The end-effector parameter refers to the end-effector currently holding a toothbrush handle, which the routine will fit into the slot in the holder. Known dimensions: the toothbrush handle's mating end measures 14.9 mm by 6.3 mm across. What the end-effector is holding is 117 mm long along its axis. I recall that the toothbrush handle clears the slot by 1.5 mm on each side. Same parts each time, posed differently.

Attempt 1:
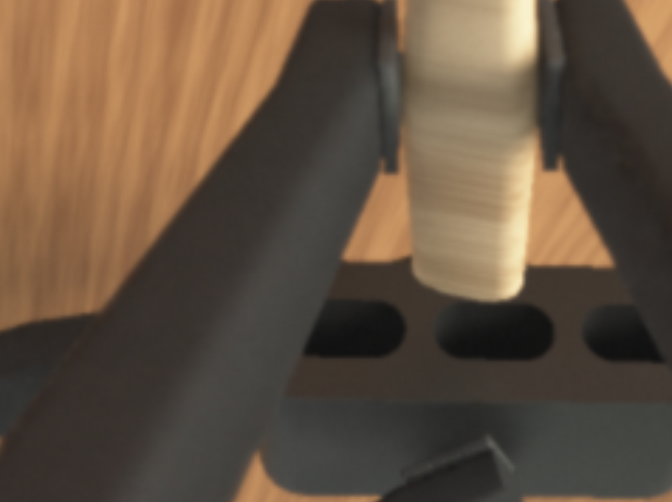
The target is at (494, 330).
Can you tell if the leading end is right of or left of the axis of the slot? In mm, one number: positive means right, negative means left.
-5
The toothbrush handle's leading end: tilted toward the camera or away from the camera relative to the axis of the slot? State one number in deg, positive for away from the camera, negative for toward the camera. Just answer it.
+5
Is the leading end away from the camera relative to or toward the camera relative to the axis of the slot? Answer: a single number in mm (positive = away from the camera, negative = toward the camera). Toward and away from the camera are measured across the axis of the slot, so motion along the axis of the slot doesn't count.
-1
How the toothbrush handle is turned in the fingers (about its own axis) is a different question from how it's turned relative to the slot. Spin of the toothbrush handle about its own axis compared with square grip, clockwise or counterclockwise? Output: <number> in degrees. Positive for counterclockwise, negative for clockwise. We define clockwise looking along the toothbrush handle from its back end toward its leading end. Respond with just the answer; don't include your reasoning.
-14
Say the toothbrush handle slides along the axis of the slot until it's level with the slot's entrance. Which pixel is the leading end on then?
(459, 330)

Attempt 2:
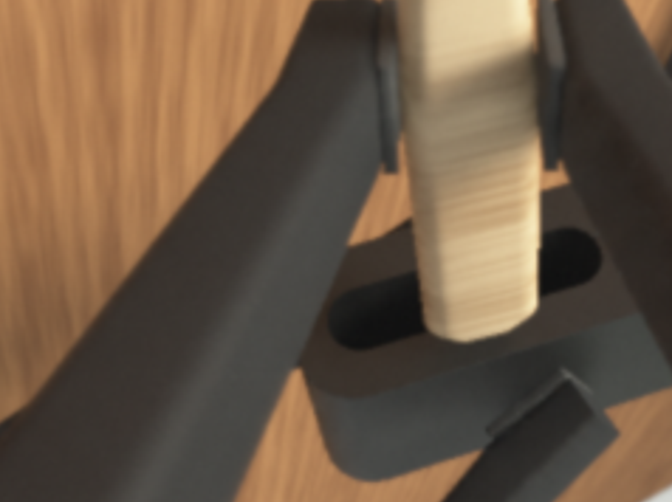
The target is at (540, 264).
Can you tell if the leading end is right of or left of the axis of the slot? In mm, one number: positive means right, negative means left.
-7
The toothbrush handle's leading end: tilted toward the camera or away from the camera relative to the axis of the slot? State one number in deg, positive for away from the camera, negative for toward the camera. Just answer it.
-8
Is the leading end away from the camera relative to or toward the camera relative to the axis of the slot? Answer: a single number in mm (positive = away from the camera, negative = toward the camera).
-12
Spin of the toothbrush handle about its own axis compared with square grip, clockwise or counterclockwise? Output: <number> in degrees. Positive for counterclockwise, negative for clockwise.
+14
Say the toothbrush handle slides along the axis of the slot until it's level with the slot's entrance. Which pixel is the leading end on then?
(481, 336)

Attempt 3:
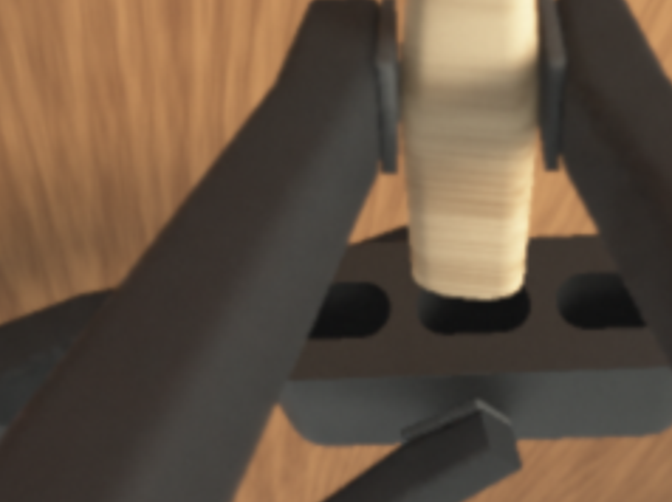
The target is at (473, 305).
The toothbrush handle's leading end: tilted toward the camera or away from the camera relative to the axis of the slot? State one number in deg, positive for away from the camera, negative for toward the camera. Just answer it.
-3
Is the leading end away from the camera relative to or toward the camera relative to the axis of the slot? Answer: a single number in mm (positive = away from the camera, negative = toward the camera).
-6
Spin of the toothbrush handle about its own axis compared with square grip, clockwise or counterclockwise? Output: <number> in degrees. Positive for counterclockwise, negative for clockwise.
-7
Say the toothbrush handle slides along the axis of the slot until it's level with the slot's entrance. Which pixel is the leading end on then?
(473, 341)

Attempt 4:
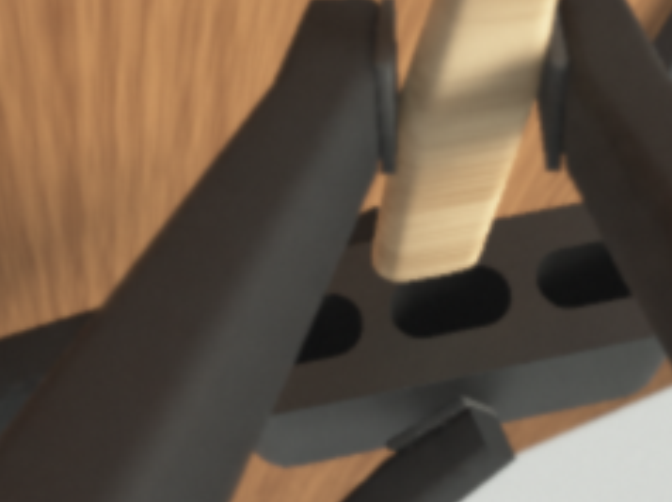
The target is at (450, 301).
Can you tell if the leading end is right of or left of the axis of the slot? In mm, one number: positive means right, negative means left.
-4
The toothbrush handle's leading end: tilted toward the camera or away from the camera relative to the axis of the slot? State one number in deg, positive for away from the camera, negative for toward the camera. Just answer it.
-3
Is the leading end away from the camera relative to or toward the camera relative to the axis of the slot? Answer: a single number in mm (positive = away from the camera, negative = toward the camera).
+2
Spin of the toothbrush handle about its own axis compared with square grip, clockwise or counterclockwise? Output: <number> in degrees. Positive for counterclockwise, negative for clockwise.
+13
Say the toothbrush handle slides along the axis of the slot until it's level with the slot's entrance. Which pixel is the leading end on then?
(423, 287)

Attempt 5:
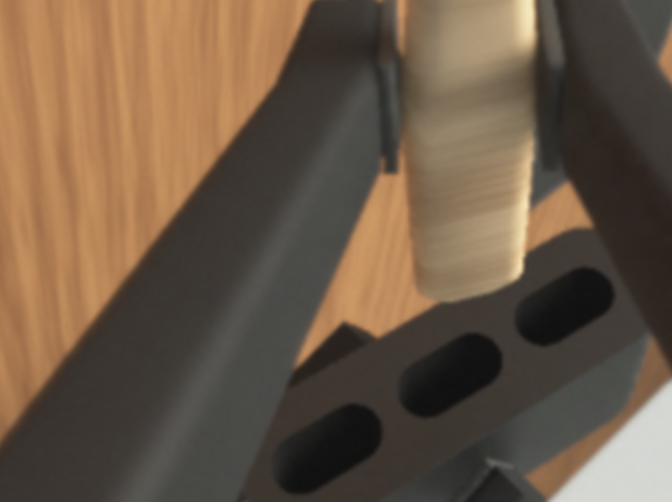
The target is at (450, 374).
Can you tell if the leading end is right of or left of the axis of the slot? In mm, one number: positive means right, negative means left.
+3
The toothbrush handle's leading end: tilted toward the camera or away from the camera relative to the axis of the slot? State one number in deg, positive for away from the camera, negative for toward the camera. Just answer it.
0
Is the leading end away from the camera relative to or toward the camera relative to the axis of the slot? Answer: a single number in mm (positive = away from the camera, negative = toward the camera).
+2
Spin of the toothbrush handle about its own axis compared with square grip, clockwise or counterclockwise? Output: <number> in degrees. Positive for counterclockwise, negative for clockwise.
+14
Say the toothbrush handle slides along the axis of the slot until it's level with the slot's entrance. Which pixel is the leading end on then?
(467, 364)

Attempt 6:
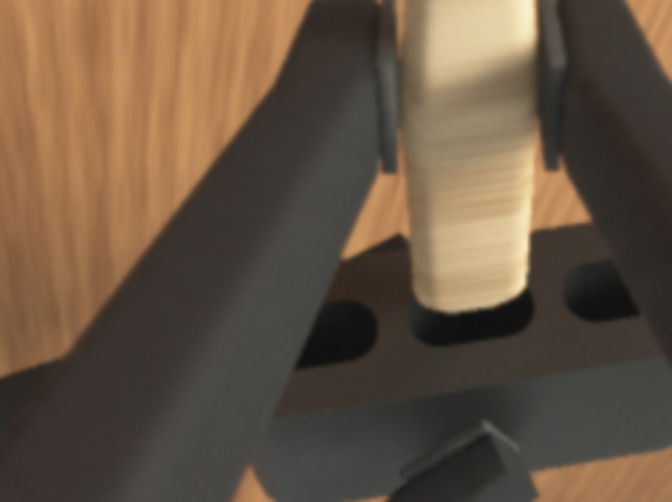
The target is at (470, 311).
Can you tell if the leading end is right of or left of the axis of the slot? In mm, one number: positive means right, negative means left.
0
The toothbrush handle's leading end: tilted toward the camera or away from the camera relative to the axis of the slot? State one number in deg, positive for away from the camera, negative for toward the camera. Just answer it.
0
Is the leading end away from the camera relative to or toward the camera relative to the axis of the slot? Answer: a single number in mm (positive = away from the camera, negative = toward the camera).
0
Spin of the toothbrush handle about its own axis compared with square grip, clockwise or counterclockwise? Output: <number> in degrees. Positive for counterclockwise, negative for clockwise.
+8
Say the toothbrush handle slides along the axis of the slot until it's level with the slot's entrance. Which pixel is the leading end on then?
(470, 311)
